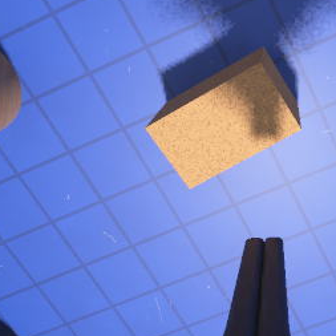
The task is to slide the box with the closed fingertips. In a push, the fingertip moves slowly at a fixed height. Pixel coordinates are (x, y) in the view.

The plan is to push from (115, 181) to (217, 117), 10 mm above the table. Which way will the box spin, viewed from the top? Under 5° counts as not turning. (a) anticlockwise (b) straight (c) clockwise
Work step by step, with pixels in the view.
In the view, it goes mostly right.
The center of mass is at (228, 114). Projected to the push's height, it's at (230, 108).
The push's line passes through the center of mass.
Pushing right, through the center of mass, slides it with almost no turn.
Answer: b
